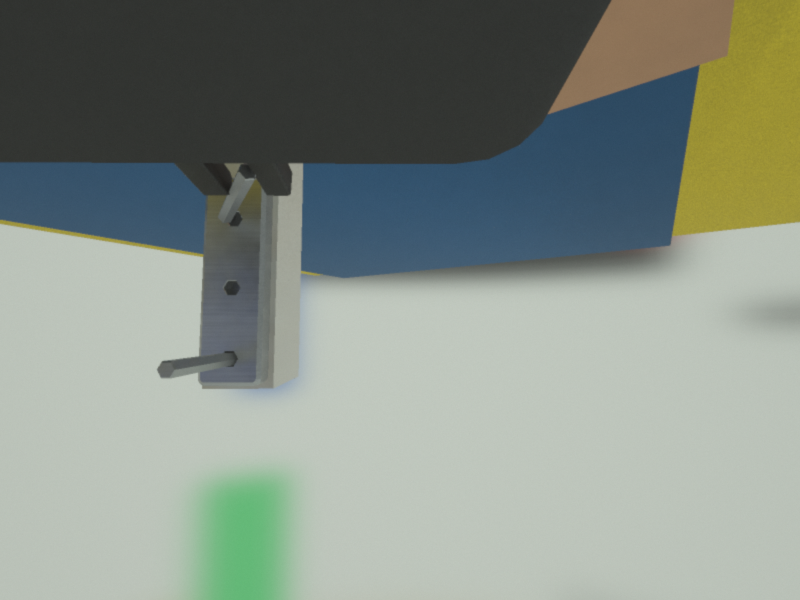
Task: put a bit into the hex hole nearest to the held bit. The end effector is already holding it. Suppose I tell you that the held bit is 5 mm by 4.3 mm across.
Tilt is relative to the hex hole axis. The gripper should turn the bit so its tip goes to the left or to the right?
So the tip goes to the right.
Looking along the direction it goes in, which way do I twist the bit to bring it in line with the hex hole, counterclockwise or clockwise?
Twist it 15° clockwise.
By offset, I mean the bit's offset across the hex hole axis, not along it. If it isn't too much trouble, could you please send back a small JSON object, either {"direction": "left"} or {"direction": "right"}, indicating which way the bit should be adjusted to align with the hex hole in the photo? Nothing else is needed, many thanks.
{"direction": "right"}
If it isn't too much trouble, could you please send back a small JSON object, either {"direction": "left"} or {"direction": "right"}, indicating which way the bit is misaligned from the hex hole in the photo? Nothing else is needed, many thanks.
{"direction": "left"}
